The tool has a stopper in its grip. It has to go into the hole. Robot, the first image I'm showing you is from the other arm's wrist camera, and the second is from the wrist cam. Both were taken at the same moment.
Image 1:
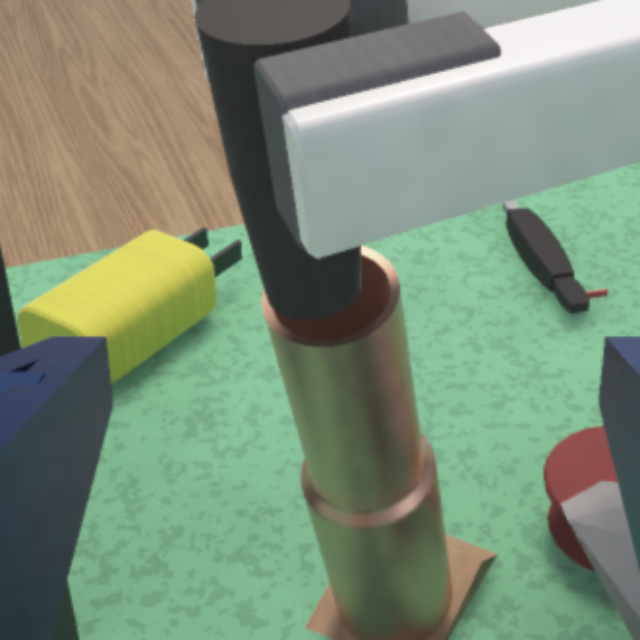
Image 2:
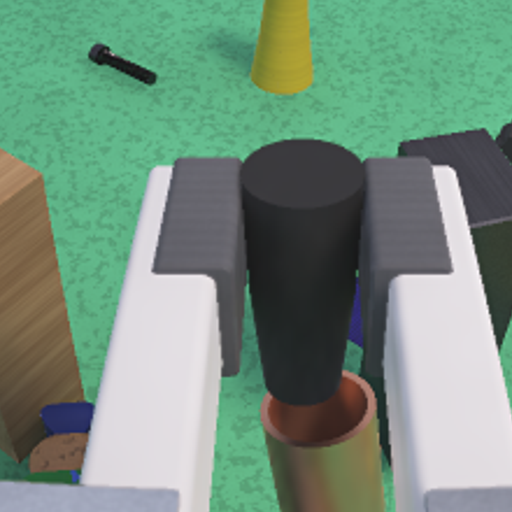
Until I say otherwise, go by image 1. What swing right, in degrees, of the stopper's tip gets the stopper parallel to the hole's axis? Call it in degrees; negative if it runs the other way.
3
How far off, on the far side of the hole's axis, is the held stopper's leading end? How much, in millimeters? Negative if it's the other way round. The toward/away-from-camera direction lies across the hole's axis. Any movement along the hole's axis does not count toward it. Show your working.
Image 1: tip at (313,288), hole at (331,293)
Image 2: tip at (302,377), hole at (317,406)
Let g be the gap along the axis, d the offset away from image 1's camera, and s the offset to the right in image 1
s ≈ -2.3 mm
In image 1 it looks 1.1 mm out along the axis: 0.68 g + 0.73 d + 0.01 s = 1.1
In image 2 it looks 5.4 mm out along the axis: 0.72 g - 0.2 d - 0.66 s = 5.4
Solving: g = 4.6 mm, d = -2.8 mm
=> -2.8
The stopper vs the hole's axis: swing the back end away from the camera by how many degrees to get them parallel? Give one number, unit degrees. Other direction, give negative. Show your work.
If it were straight, the stopper would be seen about 43° from end-on
It's seen about 51° from end-on
Its back end leans 51 - 43 = 8° farther from the camera, so its tip points closer to the camera
=> -8
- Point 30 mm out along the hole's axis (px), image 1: (298,137)
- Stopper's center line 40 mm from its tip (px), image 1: (276,34)
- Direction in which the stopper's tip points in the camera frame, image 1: [0.03, 0.77, 0.64]
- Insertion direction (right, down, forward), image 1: [0.05, 0.67, 0.74]
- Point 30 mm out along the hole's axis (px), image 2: (297,268)
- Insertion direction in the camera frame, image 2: [0.11, 0.86, 0.50]
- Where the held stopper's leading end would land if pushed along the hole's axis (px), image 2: (305,396)
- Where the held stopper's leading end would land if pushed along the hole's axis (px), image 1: (318,309)
